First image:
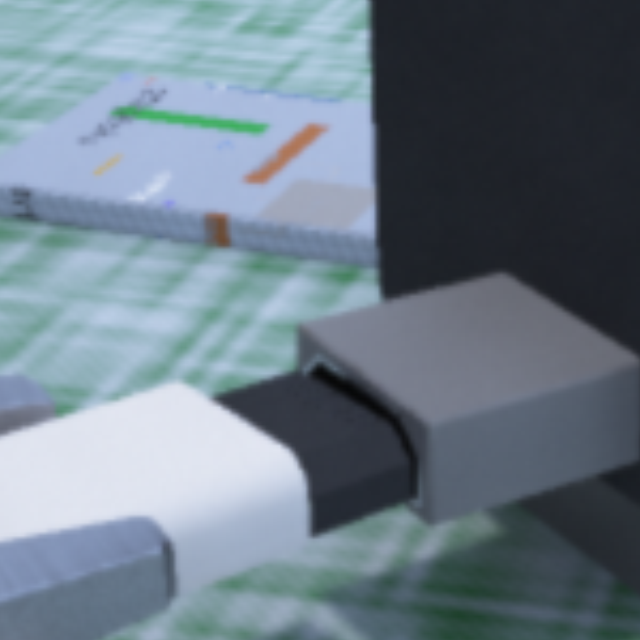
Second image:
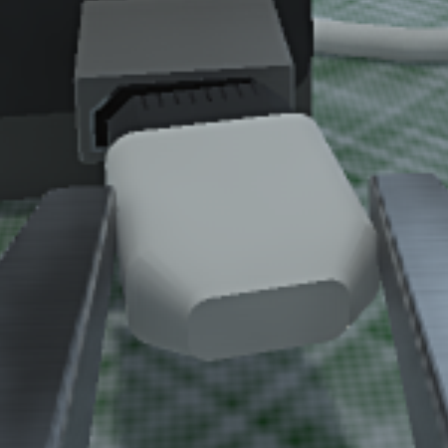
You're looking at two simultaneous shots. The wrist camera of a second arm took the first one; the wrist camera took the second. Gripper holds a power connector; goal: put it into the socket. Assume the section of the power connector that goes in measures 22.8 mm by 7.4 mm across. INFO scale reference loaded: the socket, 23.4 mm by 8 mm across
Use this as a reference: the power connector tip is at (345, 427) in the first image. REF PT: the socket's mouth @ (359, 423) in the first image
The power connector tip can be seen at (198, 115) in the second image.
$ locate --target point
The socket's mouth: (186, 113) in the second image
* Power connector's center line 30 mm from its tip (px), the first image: (81, 517)
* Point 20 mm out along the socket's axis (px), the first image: (181, 473)
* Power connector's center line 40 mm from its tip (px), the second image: (264, 304)
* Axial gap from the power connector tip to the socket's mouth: 2.4 mm
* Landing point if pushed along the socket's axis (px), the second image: (197, 106)
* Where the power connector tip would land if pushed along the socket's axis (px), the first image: (366, 421)
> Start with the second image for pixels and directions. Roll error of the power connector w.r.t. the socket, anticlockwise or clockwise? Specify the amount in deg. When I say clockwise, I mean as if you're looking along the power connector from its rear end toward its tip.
Anticlockwise, 0.5°
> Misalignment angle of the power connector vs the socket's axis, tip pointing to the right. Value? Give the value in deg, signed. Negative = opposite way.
-5.8
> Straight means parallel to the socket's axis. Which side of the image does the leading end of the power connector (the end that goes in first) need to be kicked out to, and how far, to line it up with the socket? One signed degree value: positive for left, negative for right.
-5.8°
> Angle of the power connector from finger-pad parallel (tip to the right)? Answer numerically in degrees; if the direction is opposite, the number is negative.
-10.1
